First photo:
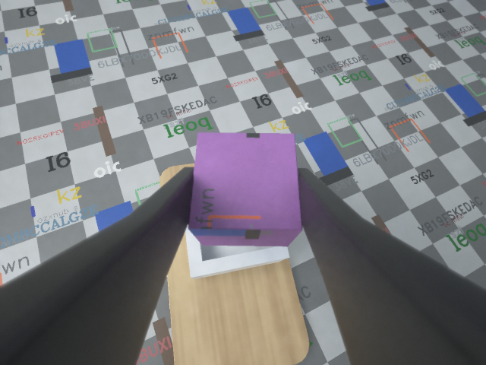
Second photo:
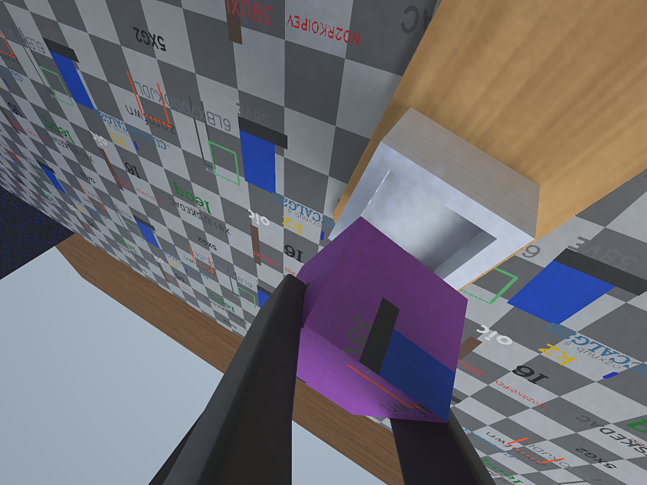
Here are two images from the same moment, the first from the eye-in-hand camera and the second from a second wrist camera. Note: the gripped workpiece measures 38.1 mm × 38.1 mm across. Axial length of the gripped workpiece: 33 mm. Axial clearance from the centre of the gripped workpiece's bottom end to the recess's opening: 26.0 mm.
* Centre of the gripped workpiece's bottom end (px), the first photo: [245, 205]
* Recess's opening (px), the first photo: [232, 217]
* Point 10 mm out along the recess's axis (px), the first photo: [233, 213]
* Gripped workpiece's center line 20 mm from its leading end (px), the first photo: [245, 190]
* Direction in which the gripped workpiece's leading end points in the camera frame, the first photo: [0.00, 0.41, 0.91]
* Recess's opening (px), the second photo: [410, 238]
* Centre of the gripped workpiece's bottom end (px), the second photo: [374, 279]
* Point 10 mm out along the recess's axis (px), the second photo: [401, 256]
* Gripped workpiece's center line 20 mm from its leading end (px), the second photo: [352, 335]
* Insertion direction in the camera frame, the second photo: [0.48, -0.63, 0.61]
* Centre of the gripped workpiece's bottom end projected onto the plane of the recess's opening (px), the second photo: [401, 230]
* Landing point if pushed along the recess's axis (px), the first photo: [240, 218]

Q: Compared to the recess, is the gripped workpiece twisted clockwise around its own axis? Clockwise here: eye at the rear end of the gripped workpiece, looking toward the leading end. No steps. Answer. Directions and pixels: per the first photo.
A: Yes

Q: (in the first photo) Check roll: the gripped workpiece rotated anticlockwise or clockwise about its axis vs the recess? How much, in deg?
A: 12 degrees clockwise

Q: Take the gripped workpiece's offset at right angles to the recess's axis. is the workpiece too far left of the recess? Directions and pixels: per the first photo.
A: no

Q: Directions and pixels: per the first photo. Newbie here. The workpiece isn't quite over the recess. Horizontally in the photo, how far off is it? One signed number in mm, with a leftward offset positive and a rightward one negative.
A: -4.4 mm

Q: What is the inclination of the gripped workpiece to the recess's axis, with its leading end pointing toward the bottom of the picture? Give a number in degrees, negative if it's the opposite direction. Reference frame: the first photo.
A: 1
